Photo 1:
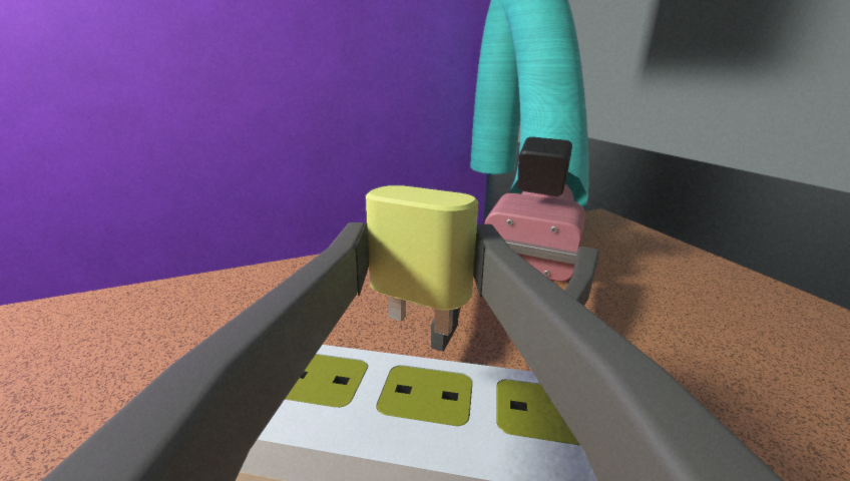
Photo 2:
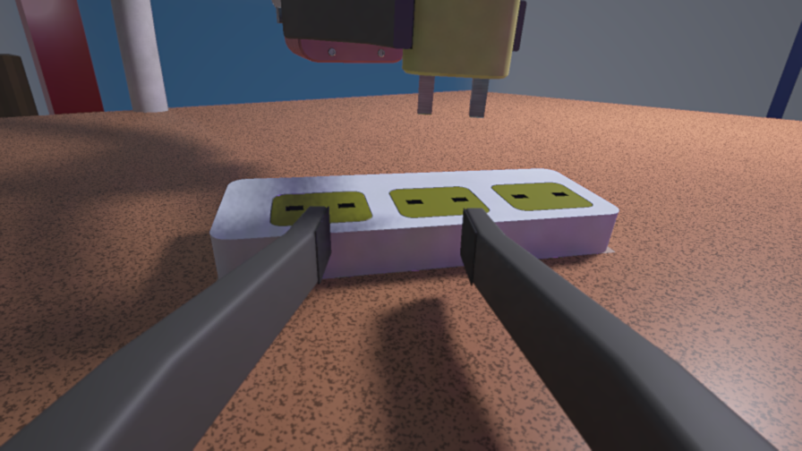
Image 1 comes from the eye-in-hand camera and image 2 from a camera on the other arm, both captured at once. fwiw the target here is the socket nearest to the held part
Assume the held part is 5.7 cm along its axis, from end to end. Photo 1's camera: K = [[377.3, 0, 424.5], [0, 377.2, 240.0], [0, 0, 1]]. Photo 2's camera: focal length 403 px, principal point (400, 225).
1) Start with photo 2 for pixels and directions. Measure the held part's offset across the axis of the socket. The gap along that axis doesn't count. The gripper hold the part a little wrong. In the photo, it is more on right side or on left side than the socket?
Right side
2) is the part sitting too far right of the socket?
yes
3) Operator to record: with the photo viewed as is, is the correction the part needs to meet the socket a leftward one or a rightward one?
Leftward
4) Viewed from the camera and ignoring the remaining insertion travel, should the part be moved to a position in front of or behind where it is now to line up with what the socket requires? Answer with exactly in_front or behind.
in_front
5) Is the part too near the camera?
No
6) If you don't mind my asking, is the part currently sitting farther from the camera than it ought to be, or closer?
farther
